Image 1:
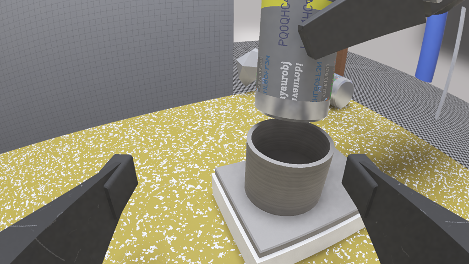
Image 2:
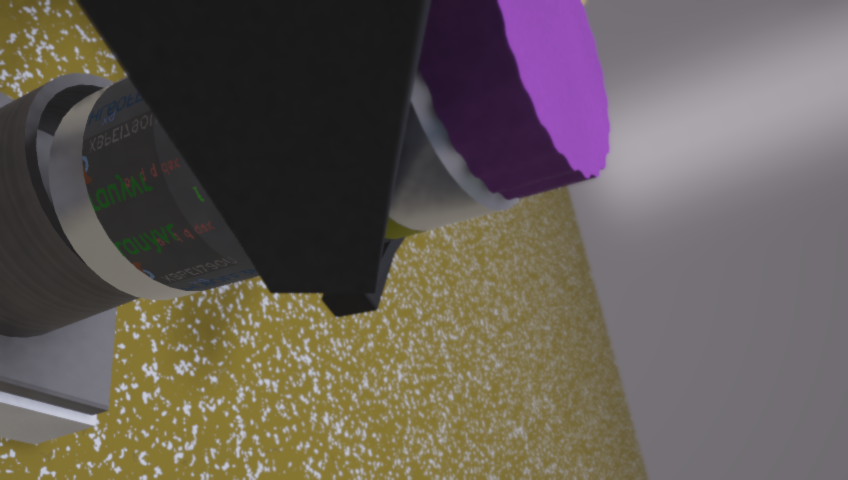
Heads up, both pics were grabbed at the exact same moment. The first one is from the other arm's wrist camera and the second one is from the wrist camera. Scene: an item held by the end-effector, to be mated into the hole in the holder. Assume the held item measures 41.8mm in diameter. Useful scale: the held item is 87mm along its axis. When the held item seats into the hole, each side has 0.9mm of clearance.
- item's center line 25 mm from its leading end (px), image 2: (234, 161)
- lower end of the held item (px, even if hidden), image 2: (141, 196)
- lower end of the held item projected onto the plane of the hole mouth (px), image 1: (288, 127)
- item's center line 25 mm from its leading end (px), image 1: (296, 67)
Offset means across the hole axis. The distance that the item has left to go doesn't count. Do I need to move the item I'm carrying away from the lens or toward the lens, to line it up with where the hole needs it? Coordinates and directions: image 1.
I need to move it toward the lens.
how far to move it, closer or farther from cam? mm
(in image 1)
closer, 11.8 mm
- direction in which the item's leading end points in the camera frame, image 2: [-0.84, 0.22, 0.50]
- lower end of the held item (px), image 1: (291, 111)
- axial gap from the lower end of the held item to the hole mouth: 10.8 mm
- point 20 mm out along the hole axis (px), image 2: (198, 148)
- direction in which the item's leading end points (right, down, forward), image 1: [-0.05, 0.93, 0.36]
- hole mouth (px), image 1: (291, 139)
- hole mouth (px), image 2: (124, 181)
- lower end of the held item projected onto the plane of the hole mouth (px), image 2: (100, 214)
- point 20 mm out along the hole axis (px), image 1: (296, 105)
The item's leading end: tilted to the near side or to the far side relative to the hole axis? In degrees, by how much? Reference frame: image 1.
10° to the near side
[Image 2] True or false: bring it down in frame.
False
